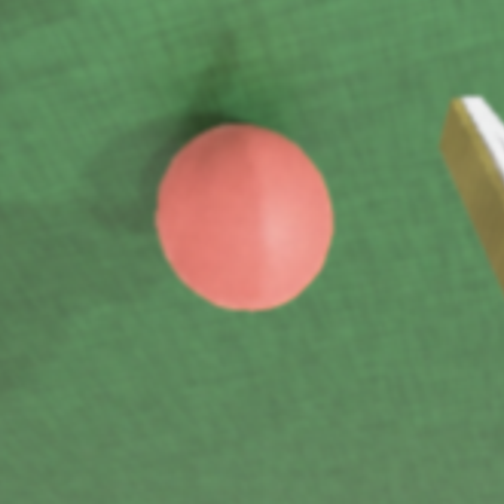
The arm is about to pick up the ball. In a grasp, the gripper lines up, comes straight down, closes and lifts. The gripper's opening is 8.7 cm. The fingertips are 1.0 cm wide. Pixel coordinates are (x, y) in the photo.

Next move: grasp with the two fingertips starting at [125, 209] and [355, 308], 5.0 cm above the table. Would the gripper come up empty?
Yes
